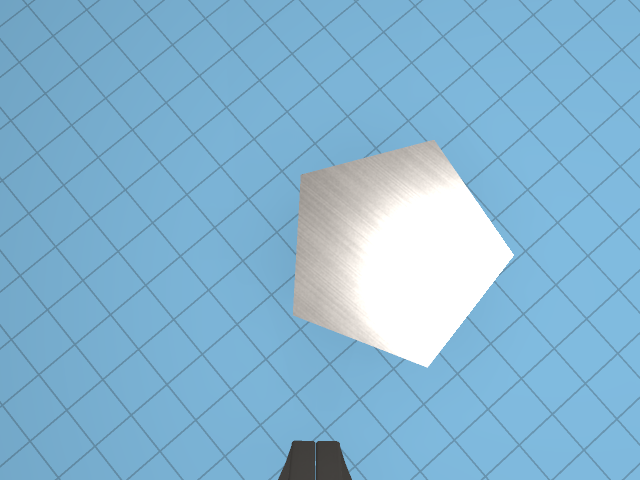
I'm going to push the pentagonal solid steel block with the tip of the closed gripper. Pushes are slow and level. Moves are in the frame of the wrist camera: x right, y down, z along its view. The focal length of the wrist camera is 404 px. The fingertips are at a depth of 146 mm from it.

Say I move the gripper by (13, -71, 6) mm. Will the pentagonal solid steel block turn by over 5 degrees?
Yes

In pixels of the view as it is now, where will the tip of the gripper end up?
(351, 251)

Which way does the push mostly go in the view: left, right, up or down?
up

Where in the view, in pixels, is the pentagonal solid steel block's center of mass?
(386, 251)

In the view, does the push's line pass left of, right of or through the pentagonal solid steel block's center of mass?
Left of it
